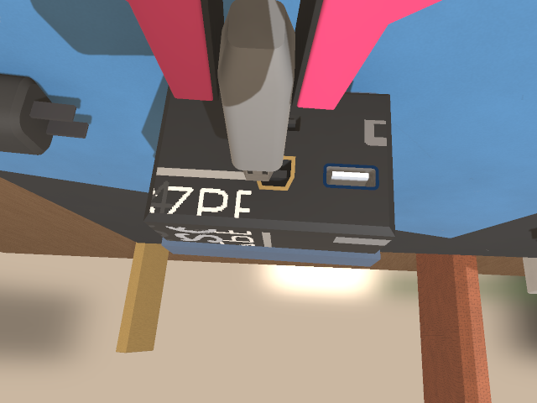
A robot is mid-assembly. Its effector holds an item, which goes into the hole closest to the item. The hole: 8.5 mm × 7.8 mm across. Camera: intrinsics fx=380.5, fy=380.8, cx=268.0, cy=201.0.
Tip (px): (258, 167)
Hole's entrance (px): (274, 172)
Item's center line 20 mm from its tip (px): (257, 128)
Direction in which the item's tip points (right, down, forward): [-0.02, 0.32, 0.95]
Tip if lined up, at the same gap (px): (274, 166)
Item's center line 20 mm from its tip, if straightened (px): (252, 128)
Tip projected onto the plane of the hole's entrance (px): (259, 173)
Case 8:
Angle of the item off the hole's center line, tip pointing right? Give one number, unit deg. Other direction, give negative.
-3
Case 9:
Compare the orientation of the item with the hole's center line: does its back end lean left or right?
Right
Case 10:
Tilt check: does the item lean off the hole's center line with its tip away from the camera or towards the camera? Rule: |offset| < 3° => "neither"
neither
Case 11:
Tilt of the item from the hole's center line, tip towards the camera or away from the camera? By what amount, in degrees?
1° away
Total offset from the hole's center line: 4 mm
